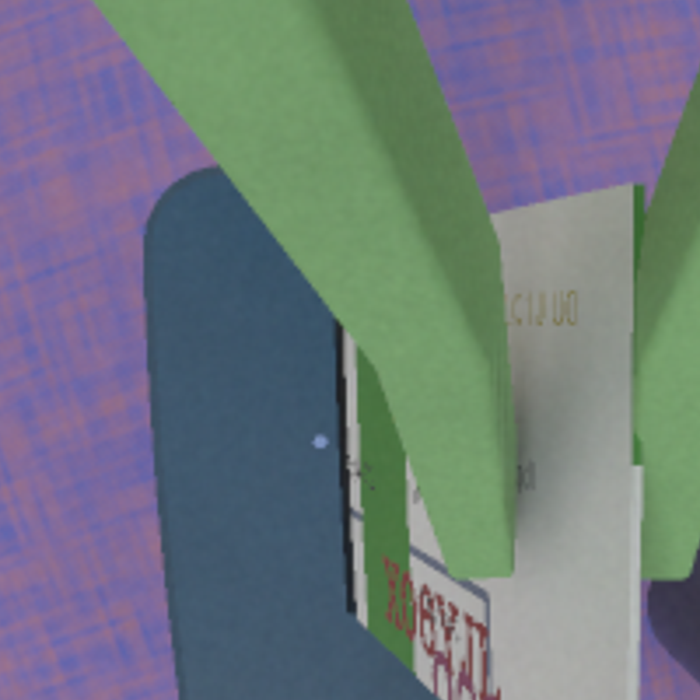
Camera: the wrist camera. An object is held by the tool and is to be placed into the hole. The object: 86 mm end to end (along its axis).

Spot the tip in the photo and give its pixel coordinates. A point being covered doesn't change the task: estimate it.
[350, 439]

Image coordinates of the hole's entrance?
[348, 439]

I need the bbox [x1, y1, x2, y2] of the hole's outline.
[333, 258, 367, 614]

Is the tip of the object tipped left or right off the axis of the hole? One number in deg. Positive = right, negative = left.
-14

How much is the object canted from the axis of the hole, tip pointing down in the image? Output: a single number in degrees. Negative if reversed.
0

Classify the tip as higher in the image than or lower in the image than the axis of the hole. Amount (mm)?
Higher, 1.5 mm

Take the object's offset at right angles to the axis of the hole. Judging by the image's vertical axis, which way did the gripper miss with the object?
Up
